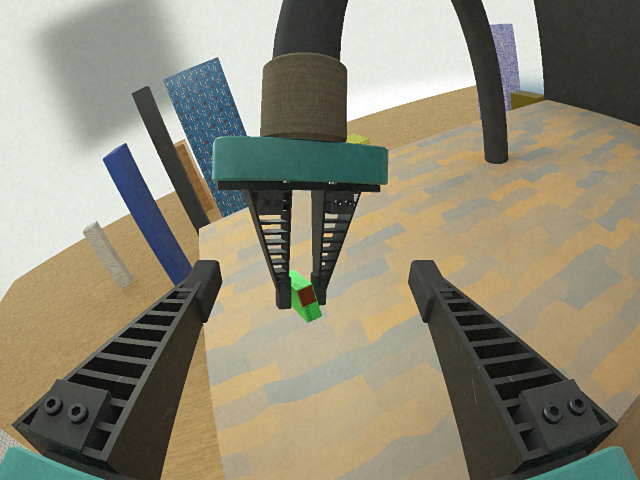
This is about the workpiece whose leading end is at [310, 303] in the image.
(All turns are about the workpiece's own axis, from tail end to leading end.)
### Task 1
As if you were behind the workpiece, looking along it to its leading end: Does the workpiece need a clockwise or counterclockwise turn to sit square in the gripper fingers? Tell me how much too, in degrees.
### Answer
19 degrees counterclockwise
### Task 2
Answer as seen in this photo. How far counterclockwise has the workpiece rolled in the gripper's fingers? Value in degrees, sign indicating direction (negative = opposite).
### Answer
19
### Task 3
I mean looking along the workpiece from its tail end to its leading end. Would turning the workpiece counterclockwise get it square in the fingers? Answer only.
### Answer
Yes
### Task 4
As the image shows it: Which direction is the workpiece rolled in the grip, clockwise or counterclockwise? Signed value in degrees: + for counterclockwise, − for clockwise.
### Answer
19
